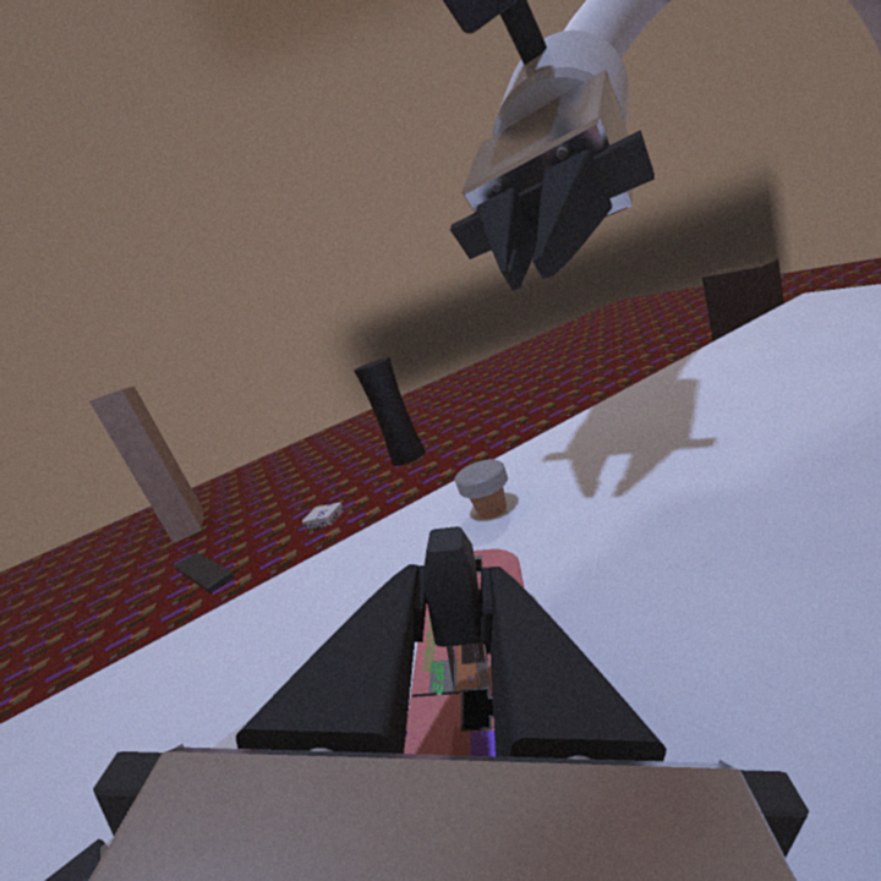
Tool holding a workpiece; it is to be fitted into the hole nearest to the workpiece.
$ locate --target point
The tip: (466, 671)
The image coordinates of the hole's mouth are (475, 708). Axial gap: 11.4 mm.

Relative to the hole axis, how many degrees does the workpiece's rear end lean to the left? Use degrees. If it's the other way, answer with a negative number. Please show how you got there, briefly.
Tip at (466, 671)
30 mm back along its center line: (450, 574)
If it were straight, that would be at (453, 573)
The difference has a component of 2.6 px to the left
At about 4.12 px/mm, that's 2.6 / 4.12 = 0.6 mm
Its rear end leans asin(0.6 / 30) = 1° that way, so its tip points to the right
Answer: +1

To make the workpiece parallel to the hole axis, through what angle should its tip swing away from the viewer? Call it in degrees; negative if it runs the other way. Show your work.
Tip at (466, 671)
30 mm back along its center line: (450, 574)
If it were straight, that would be at (453, 573)
The difference has a component of 0.1 px toward the viewer
At about 2.42 px/mm, that's 0.1 / 2.42 = 0.0 mm
Its rear end leans asin(0.0 / 30) = 0° that way
Answer: 0

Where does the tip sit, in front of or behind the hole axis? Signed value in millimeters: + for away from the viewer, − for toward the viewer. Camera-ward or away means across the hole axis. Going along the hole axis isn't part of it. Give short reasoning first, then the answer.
Tip at (466, 671), hole at (475, 708)
Gap along the axis ≈ 11.4 mm
Pushed straight in, it lands at (471, 704)
Its miss has a component of 4.8 px away from the viewer
Scale that way ≈ 3.19 px/mm
Offset = 4.8 / 3.19 = 1.5 mm
Answer: +1.5

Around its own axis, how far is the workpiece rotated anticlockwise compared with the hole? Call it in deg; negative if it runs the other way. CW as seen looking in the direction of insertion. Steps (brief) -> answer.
Across its tip, its midline runs from (450, 672) to (483, 669)
Matched to the hole, that would run from (450, 672) to (483, 669)
So it's rolled about 0°
Answer: 0
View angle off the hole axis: 42 deg
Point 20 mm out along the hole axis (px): (467, 648)
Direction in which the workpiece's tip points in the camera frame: [0.14, 0.94, 0.31]
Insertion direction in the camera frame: [0.12, 0.94, 0.31]
